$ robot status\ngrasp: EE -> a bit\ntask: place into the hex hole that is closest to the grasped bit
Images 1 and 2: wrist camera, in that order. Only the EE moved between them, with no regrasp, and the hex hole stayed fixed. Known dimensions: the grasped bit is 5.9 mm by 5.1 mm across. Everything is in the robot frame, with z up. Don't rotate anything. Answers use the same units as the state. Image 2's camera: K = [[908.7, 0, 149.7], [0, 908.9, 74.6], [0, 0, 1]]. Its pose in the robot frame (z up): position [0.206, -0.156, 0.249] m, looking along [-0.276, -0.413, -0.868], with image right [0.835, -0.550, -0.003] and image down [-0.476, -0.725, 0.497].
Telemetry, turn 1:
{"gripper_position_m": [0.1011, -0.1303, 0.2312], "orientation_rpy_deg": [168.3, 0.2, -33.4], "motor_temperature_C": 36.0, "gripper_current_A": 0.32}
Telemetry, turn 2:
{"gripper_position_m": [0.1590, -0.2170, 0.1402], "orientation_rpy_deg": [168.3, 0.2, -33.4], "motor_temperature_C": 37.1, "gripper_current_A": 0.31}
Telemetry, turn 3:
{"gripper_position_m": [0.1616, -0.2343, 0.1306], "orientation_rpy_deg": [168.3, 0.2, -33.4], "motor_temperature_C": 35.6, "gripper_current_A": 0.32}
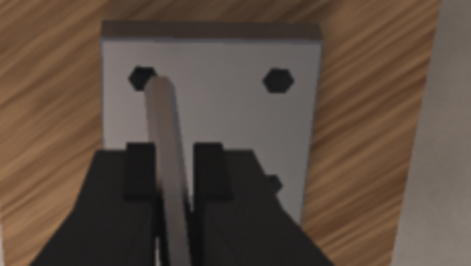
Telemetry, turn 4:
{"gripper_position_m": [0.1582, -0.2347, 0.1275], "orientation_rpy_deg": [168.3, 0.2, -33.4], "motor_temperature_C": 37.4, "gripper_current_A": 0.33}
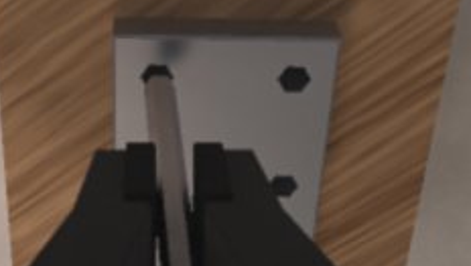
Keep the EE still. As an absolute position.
[0.1582, -0.2347, 0.1275]

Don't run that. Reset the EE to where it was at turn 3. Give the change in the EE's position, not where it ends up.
[0.0034, 0.0004, 0.0031]

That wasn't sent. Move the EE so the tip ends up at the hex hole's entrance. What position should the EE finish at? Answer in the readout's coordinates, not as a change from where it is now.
[0.1573, -0.2354, 0.1223]
